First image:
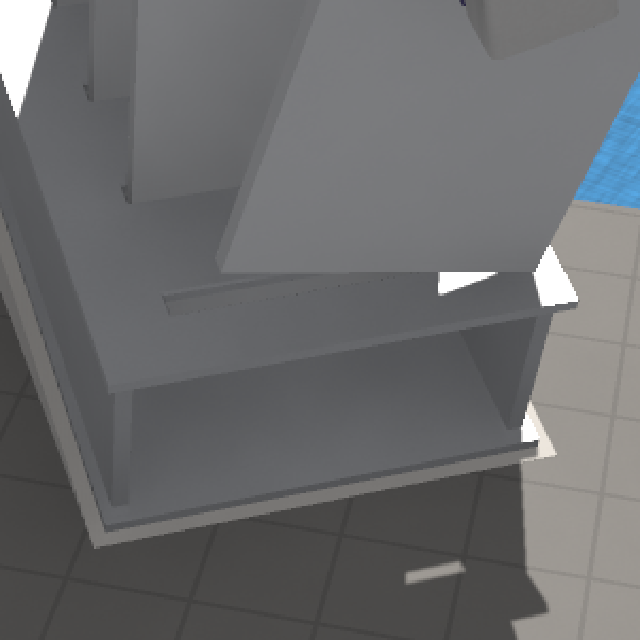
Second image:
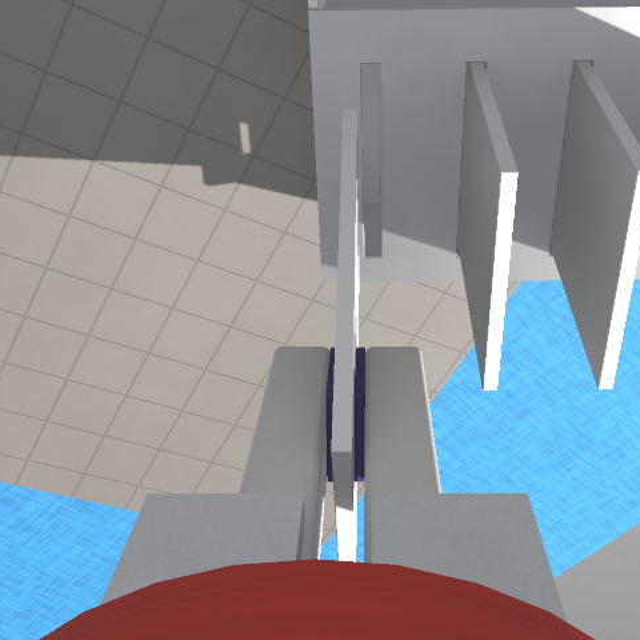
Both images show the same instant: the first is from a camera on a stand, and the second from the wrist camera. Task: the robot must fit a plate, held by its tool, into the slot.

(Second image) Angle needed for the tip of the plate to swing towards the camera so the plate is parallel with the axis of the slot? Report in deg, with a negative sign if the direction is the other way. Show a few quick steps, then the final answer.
Tip at [352, 196]
50 mm back along its center line: [348, 349]
If it were straight, that would be at [349, 315]
The difference has a component of 37.7 px away from the camera
At about 3.55 px/mm, that's 37.7 / 3.55 = 10.6 mm
Its rear end leans asin(10.6 / 50) = 12° that way, so its tip points towards the camera
Answer: -12

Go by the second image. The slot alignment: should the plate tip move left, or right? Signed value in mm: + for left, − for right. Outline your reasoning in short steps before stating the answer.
Tip at [352, 196], slot at [371, 167]
Gap along the axis ≈ 6.2 mm
Pushed straight in, it lands at [352, 184]
Its miss has a component of 19.3 px left
Scale that way ≈ 3.71 px/mm
Offset = 19.3 / 3.71 = 5.2 mm
Answer: -5.2

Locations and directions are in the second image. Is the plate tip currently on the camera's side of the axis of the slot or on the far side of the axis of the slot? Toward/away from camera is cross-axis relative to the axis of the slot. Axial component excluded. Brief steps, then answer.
The second image: tip at [352, 196], slot at [371, 167]
The first image: tip at [379, 266], slot at [336, 274]
Let g be the gap along the axis, d the offset away from the second image's camera, and s the offset to the right in the second image
s ≈ -5.2 mm
In the second image it looks 7.4 mm out along the axis: 0.48 g + 0.88 d + 0.02 s = 7.4
In the first image it looks 2.4 mm out along the axis: 0.7 g + 0.28 d + 0.65 s = 2.4
Solving: g = 6.2 mm, d = 5.1 mm
Answer: far side

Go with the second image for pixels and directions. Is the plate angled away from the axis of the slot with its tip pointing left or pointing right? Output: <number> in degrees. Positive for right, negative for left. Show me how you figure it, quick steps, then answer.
Tip at [352, 196]
50 mm back along its center line: [348, 349]
If it were straight, that would be at [349, 315]
The difference has a component of 0.4 px left
At about 4.59 px/mm, that's 0.4 / 4.59 = 0.1 mm
Its rear end leans asin(0.1 / 50) = 0° that way
Answer: 0
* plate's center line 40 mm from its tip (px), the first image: [464, 74]
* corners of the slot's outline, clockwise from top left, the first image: [163, 293], [493, 237], [503, 255], [171, 313]
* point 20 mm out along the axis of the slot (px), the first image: [349, 187]
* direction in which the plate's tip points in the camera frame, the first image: [-0.28, 0.63, 0.72]
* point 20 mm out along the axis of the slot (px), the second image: [372, 206]
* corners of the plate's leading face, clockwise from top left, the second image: [343, 108], [357, 108], [359, 268], [347, 268]
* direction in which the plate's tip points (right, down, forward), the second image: [0.00, -0.70, 0.72]
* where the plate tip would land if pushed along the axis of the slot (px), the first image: [375, 292]
